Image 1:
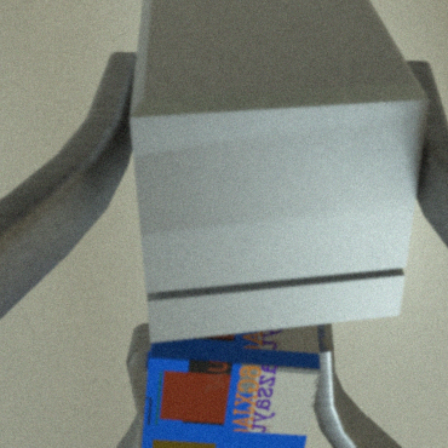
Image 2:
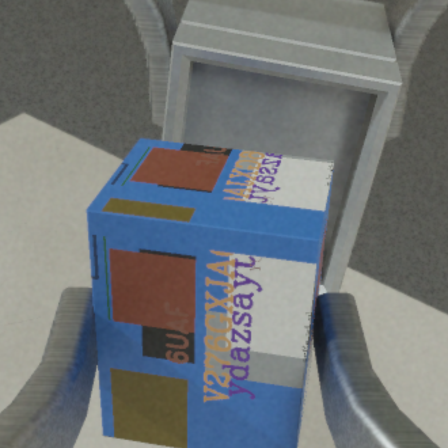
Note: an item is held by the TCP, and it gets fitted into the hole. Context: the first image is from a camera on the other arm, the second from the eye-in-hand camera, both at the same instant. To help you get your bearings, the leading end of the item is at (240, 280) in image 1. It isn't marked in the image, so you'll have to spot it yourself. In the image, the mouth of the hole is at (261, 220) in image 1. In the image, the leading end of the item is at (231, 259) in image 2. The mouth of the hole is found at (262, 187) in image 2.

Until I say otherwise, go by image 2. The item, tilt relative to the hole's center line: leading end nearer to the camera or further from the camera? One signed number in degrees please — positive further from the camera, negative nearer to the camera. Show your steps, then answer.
If it were straight, the item would be seen about 37° from end-on
It's seen about 33° from end-on
Its rear end leans 37 - 33 = 4° nearer to the camera, so its leading end points further from the camera
Answer: 4
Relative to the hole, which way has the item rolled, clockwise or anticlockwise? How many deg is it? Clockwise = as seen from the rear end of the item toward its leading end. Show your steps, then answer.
Across its leading end, its midline runs from (144, 248) to (321, 271)
Matched to the hole, that would run from (144, 238) to (319, 281)
So it's rolled about 7° anticlockwise
Answer: 7° anticlockwise
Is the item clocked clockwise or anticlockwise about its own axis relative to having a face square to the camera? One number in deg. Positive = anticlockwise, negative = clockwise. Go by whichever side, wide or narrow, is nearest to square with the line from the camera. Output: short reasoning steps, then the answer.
Across its leading end, its midline runs from (144, 248) to (321, 271)
Square to the camera, that would run from (146, 228) to (316, 291)
So it's rolled about 15° anticlockwise
Answer: 15
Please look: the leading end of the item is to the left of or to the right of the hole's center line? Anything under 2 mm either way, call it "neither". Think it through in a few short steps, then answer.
Leading end at (231, 259), hole at (262, 187)
Gap along the axis ≈ 19.0 mm
Pushed straight in, it lands at (239, 200)
Its miss has a component of 21.4 px to the left
Scale that way ≈ 5.34 px/mm
Offset = 21.4 / 5.34 = 4.0 mm
Answer: left
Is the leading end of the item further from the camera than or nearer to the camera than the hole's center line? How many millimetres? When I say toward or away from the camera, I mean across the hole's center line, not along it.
3.3 mm further
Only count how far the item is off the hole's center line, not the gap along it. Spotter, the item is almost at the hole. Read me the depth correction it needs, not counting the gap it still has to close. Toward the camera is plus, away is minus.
+3.3 mm
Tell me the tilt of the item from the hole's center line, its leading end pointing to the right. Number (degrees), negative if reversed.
7
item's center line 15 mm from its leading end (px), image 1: (232, 335)
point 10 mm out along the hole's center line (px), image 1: (260, 259)
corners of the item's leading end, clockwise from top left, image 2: (140, 137), (334, 160), (310, 366), (146, 342)
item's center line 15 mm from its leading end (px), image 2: (212, 311)
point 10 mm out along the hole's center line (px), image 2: (260, 217)
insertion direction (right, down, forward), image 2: [0.06, -0.58, 0.81]
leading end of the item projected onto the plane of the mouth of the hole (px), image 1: (239, 208)
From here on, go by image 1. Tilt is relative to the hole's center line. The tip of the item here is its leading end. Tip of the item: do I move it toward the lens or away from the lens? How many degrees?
Toward the lens, 4°
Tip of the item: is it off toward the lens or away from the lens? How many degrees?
Away from the lens, 4°
